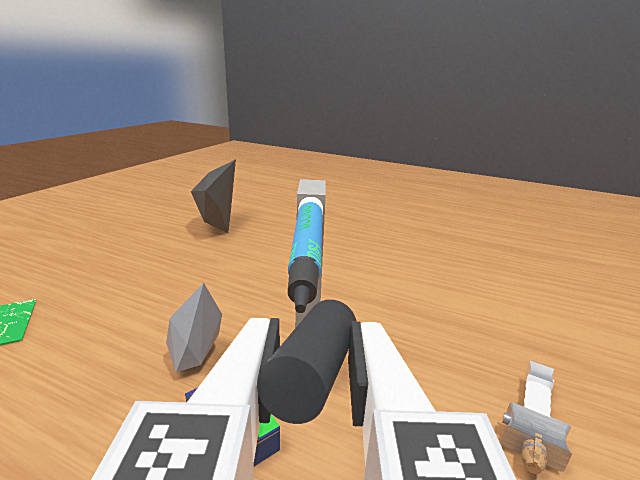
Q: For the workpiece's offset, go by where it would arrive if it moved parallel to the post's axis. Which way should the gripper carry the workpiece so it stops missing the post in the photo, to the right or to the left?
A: It should carry it to the left.
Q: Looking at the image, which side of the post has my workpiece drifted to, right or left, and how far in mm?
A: Right, 9 mm
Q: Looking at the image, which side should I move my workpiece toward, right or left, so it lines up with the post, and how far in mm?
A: Left, 9 mm
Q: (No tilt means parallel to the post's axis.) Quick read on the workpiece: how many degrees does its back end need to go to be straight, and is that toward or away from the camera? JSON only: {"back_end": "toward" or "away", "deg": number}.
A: {"back_end": "away", "deg": 15}
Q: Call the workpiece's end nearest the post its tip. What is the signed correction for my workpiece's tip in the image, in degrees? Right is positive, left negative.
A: -15°
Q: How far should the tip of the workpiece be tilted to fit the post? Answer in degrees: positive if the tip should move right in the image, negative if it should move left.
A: -15°
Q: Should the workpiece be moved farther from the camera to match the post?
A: Yes
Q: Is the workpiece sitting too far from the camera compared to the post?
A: No
